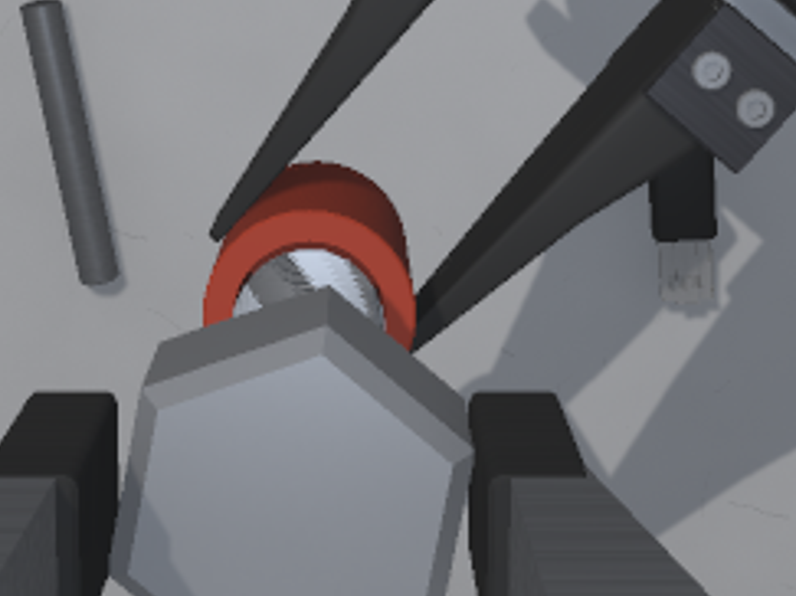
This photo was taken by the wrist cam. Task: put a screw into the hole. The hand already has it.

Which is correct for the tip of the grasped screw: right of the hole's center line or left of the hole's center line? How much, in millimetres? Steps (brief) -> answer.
Tip at (309, 320), hole at (309, 316)
Gap along the axis ≈ 10.5 mm
Pushed straight in, it lands at (310, 303)
Its miss has a component of 1.6 px right
Scale that way ≈ 7.29 px/mm
Offset = 1.6 / 7.29 = 0.2 mm
=> 0.2 mm right
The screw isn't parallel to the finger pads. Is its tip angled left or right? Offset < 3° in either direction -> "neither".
neither
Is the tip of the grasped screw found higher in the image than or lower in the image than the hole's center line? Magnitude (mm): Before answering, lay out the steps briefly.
Tip at (309, 320), hole at (309, 316)
Gap along the axis ≈ 10.5 mm
Pushed straight in, it lands at (310, 303)
Its miss has a component of 13.0 px up in the image
Scale that way ≈ 7.14 px/mm
Offset = 13.0 / 7.14 = 1.8 mm
=> 1.8 mm higher
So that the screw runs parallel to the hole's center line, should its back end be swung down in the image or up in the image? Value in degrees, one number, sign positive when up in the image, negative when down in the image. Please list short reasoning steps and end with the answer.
Tip at (309, 320)
50 mm back along its center line: (298, 426)
If it were straight, that would be at (298, 423)
The difference has a component of 2.6 px down in the image
At about 9.12 px/mm, that's 2.6 / 9.12 = 0.3 mm
Its back end leans asin(0.3 / 50) = 0° that way
=> 0
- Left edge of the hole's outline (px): (233, 316)
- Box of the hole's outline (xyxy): [233, 241, 385, 390]
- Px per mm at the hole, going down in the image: 7.1
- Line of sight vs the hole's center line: 13°
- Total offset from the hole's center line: 1.8 mm
